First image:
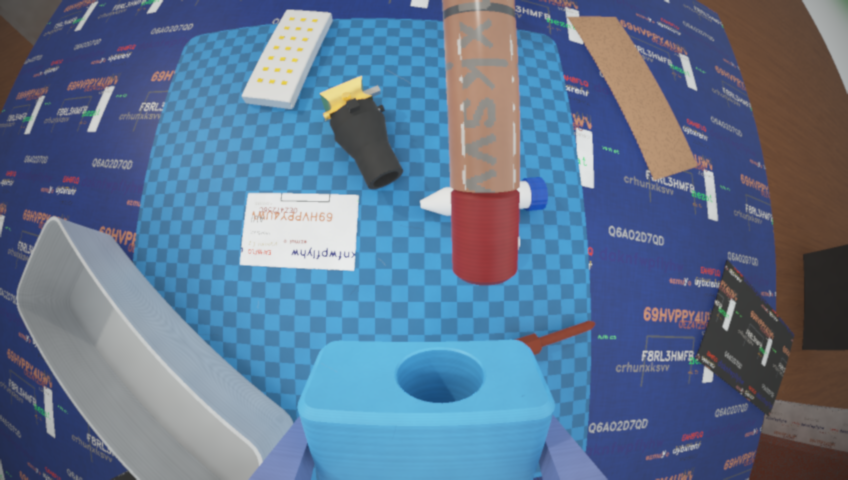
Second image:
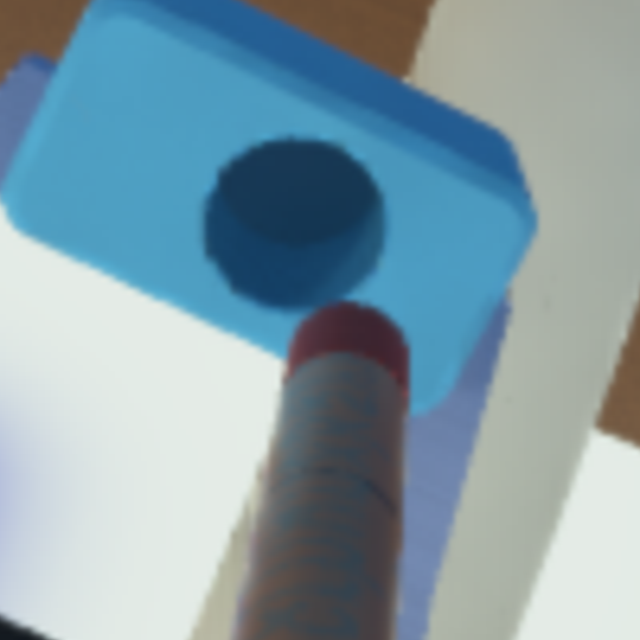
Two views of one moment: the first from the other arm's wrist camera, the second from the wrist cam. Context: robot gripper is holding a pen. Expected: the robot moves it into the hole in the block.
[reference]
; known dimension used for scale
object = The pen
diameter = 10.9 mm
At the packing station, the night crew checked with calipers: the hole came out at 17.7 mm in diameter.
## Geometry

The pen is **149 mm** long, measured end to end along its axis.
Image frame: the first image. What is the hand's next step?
Tilt the pen's rear end 2.4° right, pivoting on its leading end. Move the pen 7 mm left. Then push it straight in.
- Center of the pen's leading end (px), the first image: (484, 273)
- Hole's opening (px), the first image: (440, 372)
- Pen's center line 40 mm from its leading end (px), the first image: (479, 25)
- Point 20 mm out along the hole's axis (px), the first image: (442, 282)
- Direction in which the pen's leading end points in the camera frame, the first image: [0.05, 0.94, 0.33]
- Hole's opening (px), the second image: (296, 225)
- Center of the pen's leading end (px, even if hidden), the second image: (349, 357)
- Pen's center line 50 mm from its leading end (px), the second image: (319, 592)
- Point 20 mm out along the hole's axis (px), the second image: (293, 285)
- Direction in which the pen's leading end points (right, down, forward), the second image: [0.08, -0.37, 0.93]
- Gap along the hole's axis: 23 mm
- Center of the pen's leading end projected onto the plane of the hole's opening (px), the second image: (346, 282)
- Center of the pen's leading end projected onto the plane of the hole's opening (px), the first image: (476, 380)
